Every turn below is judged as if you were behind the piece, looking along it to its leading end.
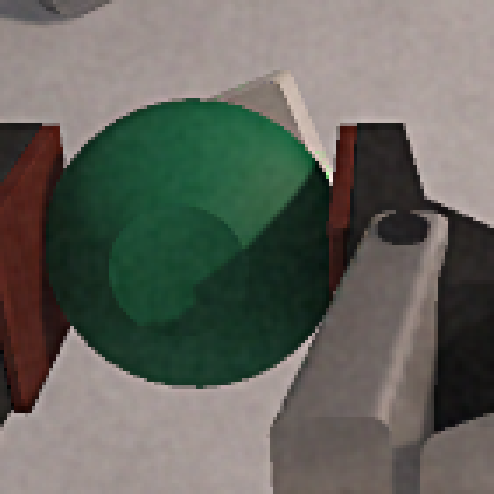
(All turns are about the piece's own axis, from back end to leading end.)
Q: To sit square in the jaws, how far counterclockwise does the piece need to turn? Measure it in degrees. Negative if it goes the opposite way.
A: -22
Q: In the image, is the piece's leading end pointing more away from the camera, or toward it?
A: away
